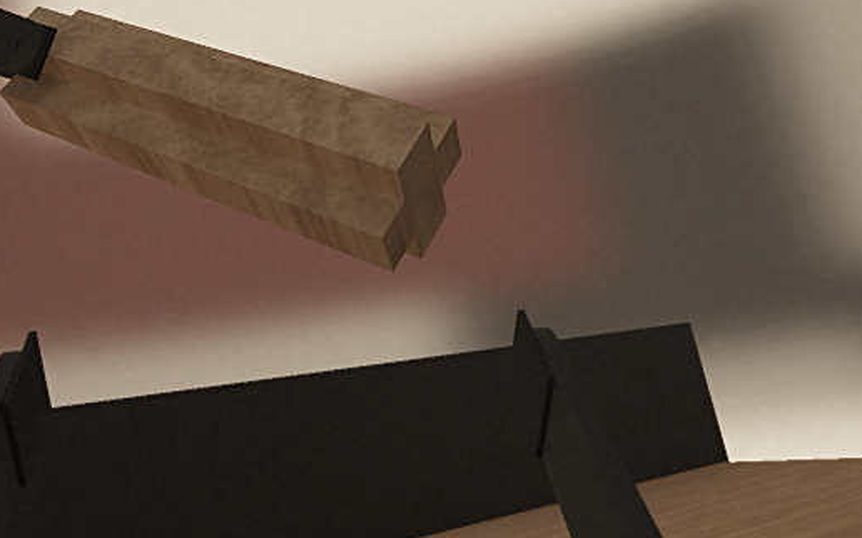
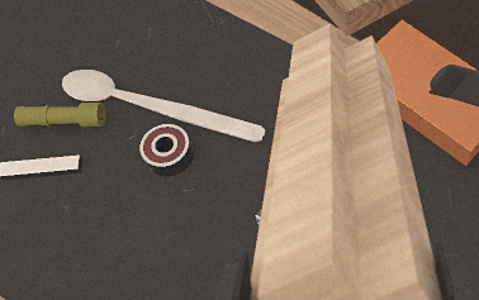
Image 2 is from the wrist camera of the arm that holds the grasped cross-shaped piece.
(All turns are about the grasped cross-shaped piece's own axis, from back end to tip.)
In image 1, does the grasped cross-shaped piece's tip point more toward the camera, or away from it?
toward
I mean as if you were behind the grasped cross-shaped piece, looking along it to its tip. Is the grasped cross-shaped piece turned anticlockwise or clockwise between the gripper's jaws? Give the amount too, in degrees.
26.7° anticlockwise
